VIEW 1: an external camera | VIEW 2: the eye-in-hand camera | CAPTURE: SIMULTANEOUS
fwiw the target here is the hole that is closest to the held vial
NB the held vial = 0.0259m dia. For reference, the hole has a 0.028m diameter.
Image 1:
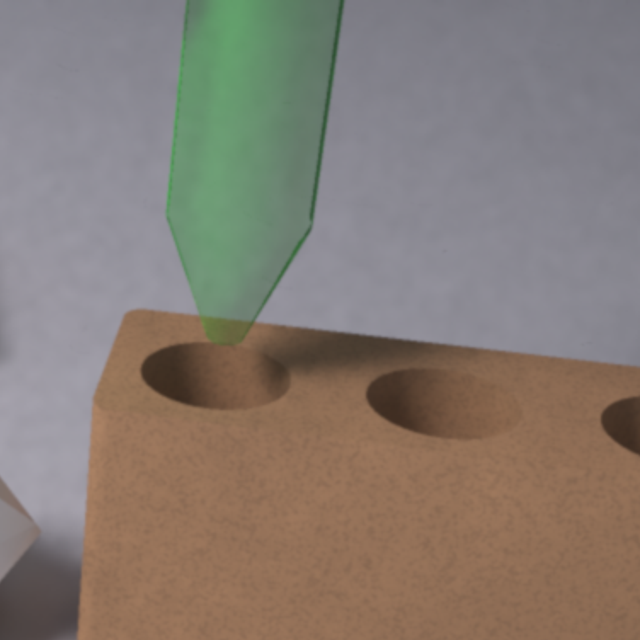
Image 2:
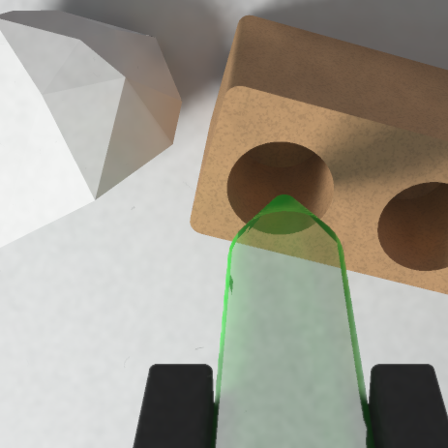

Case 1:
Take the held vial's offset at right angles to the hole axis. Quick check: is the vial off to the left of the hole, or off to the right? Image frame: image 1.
It's off to the right.
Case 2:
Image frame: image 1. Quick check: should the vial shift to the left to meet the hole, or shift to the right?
It should shift to the left.
